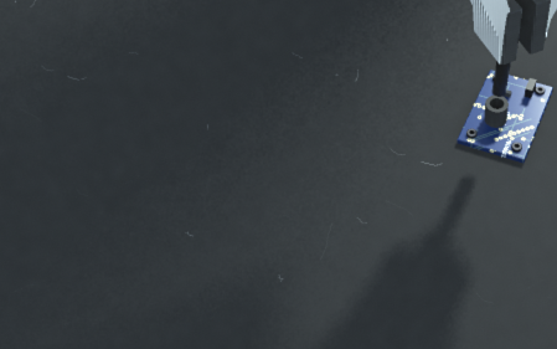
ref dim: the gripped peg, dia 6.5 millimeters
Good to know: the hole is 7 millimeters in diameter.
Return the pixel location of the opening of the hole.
(496, 103)
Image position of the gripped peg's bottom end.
(498, 91)
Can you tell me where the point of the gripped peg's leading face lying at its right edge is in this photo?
(505, 92)
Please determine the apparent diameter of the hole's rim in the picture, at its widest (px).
15 px
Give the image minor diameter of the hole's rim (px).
11 px
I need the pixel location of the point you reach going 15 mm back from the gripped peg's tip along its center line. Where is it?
(502, 69)
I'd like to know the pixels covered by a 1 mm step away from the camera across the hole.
1.6
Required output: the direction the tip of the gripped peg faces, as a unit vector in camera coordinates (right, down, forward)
[-0.08, 0.73, 0.68]
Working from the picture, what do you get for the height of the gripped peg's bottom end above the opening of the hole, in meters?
0.014 m
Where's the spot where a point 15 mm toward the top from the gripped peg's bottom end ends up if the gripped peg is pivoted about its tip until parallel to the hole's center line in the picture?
(500, 69)
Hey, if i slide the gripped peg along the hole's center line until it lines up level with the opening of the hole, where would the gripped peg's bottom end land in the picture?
(497, 112)
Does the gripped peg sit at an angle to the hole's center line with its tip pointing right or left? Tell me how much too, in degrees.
Left, 2.9°
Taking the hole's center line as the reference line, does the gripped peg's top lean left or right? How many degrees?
Right, 2.9°
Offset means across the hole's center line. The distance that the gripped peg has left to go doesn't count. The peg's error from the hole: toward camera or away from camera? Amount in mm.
Toward camera, 6 mm.
